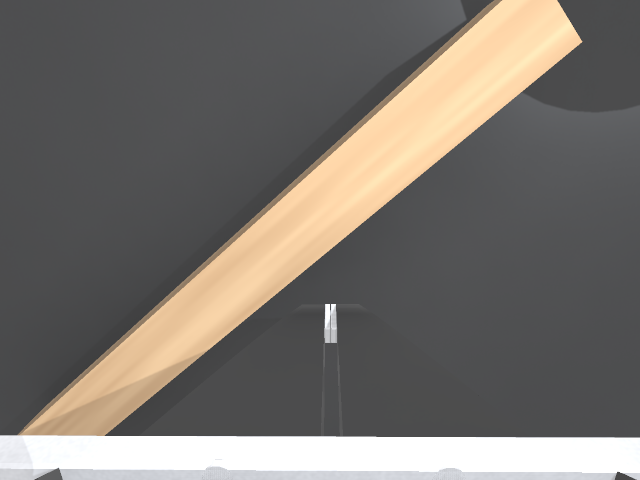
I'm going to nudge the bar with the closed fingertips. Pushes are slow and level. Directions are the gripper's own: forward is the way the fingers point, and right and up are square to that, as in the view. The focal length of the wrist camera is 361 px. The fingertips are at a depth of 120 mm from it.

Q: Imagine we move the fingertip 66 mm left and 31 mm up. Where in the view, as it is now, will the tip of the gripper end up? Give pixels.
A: (118, 222)

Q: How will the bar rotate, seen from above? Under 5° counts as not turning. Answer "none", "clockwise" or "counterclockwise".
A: counterclockwise
